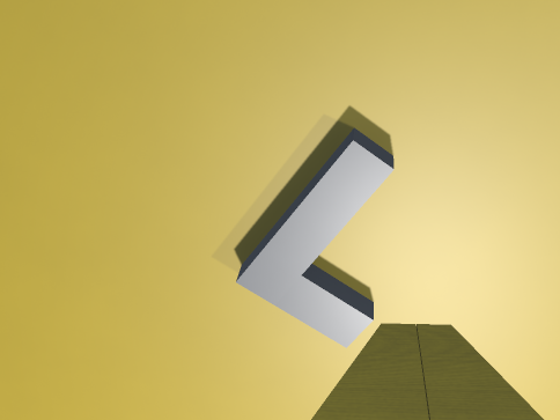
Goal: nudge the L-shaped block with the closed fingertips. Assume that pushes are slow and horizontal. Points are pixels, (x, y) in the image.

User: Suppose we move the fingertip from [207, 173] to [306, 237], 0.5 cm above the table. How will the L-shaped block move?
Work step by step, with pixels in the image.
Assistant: In the image, it goes mostly right.
The center of mass is at [317, 248].
The push's line passes through the center of mass.
Pushing right, through the center of mass, slides it with almost no turn.
Answer: It slides along with almost no turn.
